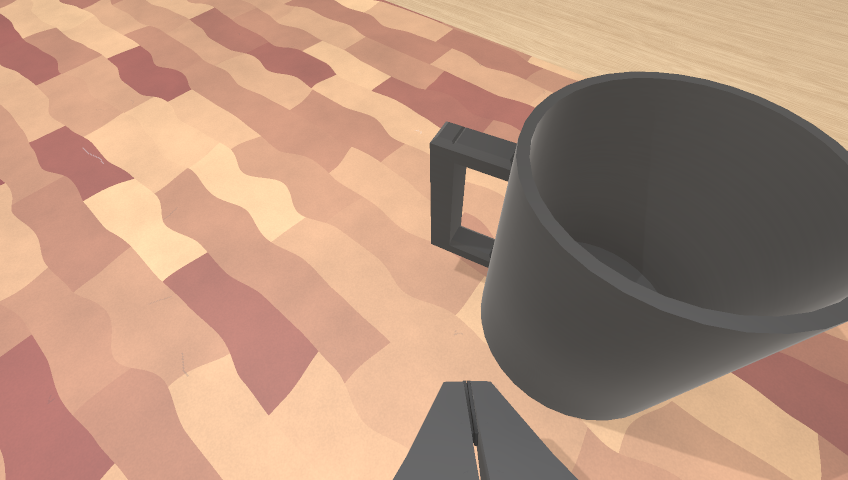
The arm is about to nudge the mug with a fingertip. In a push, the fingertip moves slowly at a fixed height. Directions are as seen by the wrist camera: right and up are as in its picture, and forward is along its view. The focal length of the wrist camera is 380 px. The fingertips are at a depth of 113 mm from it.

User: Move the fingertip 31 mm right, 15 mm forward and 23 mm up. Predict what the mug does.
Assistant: It slides along with almost no turn.

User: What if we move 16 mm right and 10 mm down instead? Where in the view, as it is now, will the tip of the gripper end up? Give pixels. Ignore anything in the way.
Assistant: (518, 421)

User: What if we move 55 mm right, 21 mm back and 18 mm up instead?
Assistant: (704, 345)

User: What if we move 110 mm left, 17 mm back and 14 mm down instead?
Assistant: (36, 466)

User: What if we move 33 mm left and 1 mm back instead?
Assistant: (355, 387)

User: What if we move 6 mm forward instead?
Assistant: (464, 378)
